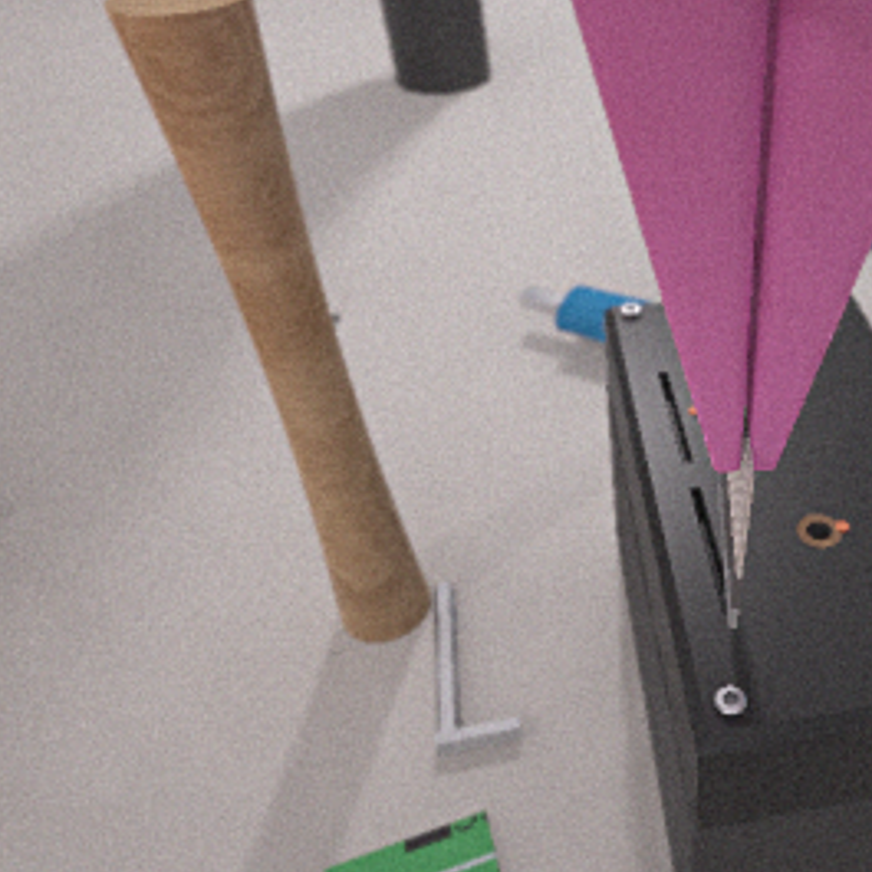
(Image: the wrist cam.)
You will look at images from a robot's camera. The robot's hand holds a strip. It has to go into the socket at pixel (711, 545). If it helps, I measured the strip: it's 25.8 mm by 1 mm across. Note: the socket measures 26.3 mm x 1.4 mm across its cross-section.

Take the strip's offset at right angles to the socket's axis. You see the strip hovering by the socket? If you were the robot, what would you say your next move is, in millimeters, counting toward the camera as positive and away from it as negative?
-11 mm
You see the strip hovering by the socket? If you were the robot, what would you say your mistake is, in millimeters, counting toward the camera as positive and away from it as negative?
+11 mm
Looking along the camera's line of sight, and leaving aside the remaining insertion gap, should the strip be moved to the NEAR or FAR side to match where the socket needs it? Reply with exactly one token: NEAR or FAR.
FAR
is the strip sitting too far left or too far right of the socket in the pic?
too far right
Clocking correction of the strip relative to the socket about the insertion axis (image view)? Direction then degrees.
CCW 9 deg
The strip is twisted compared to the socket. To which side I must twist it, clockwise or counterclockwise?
Counterclockwise
